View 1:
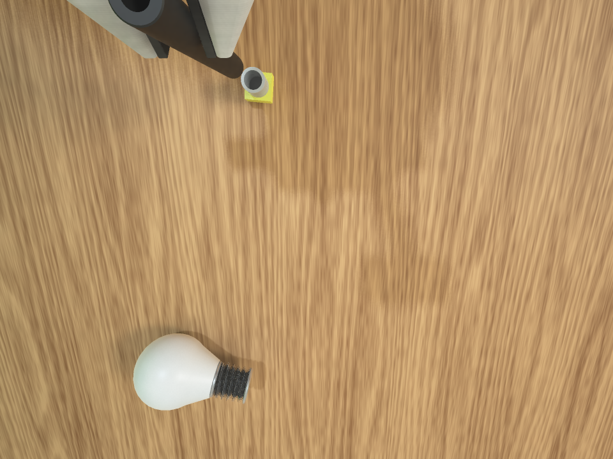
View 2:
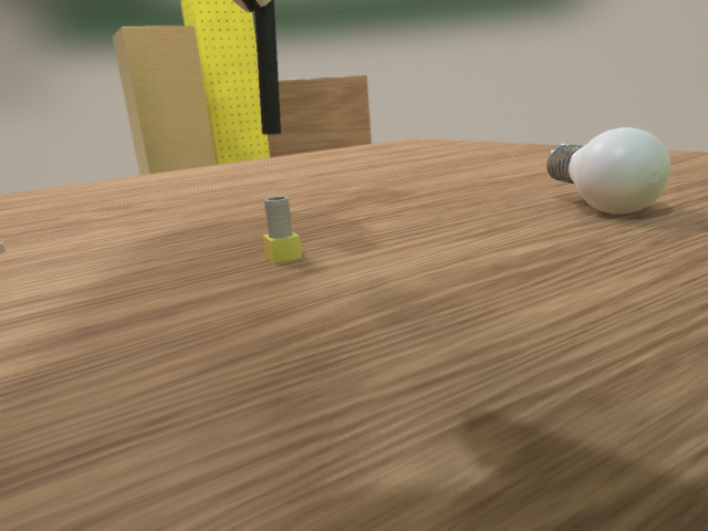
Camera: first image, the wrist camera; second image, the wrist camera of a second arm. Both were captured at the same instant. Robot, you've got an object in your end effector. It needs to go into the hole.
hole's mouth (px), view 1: x=252, y=79
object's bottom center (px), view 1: x=232, y=66
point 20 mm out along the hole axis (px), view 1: x=246, y=72
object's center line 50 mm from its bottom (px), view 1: x=202, y=44
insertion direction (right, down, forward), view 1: [-0.01, -0.27, 0.96]
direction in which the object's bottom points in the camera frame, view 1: [-0.04, -0.35, 0.94]
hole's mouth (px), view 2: x=276, y=198
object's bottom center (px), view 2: x=271, y=134
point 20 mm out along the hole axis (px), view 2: x=271, y=161
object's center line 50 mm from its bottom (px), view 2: x=265, y=30
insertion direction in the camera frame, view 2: [0.08, 0.95, 0.29]
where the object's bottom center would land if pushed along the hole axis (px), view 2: x=279, y=199
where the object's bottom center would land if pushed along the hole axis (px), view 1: x=246, y=80
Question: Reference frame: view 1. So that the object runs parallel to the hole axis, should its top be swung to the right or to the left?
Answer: left
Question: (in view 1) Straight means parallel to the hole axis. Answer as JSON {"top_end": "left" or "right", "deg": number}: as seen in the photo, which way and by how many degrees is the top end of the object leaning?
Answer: {"top_end": "right", "deg": 1.8}
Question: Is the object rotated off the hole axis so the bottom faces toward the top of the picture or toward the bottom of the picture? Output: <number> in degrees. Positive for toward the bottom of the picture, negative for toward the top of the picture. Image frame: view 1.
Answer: -4.7
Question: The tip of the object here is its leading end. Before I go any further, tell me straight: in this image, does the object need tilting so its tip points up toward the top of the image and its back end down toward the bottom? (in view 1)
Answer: No
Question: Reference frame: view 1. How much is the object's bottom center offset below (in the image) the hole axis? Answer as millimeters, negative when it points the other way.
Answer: 0.3
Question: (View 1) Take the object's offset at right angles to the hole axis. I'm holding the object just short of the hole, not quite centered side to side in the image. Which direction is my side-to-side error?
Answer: Leftward.
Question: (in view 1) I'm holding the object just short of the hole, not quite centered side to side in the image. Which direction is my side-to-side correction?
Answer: Rightward.
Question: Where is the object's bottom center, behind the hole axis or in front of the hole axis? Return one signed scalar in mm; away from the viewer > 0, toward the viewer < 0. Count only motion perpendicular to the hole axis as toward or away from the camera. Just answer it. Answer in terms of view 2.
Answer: -3.5
